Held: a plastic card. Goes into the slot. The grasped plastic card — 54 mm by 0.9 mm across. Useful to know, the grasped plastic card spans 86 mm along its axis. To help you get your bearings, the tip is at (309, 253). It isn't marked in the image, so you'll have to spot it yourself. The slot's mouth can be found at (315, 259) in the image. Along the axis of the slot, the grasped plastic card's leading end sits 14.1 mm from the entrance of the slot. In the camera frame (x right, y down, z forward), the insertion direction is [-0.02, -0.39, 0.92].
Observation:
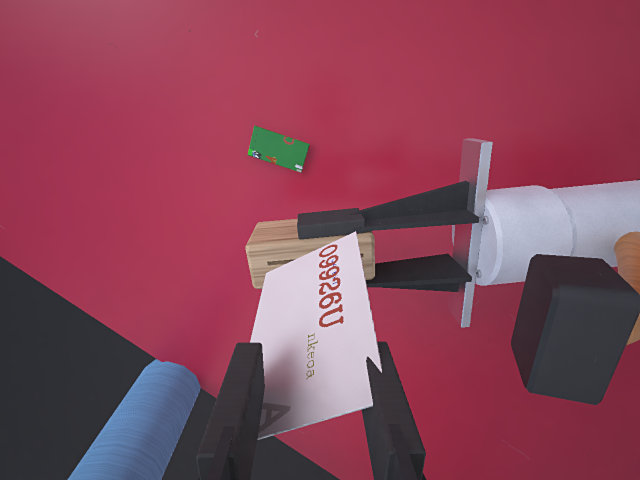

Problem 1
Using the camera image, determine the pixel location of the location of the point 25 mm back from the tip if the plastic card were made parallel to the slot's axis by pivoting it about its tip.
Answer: (308, 277)
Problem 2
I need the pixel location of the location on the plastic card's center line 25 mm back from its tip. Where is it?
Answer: (307, 285)
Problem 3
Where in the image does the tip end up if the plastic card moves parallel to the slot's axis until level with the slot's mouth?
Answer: (309, 242)
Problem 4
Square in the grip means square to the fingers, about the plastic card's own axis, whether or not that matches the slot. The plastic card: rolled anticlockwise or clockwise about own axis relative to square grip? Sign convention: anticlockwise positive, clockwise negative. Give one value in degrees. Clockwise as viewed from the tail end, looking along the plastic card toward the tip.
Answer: 30
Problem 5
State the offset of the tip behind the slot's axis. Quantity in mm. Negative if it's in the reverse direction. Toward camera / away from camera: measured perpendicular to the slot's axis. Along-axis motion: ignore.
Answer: -10.5
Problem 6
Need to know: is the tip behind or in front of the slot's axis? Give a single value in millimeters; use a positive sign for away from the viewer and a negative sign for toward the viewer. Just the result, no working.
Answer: -10.5
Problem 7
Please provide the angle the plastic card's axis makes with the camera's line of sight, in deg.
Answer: 35
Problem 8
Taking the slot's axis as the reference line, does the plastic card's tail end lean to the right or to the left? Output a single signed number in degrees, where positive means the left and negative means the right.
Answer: 1
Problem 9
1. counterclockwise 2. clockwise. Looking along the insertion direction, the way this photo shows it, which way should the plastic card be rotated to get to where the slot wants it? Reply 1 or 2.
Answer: 2
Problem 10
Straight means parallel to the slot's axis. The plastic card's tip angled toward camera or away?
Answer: toward
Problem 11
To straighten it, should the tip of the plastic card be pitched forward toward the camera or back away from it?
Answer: The tip should be pitched back away from the camera.
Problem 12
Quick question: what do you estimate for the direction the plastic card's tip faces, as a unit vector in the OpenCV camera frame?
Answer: [0.00, -0.54, 0.84]
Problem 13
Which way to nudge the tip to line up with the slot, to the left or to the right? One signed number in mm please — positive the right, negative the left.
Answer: 3.3
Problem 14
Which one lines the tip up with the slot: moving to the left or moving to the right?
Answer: Right
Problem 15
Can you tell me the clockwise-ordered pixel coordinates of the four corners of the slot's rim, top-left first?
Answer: (267, 261), (363, 253), (363, 257), (267, 265)
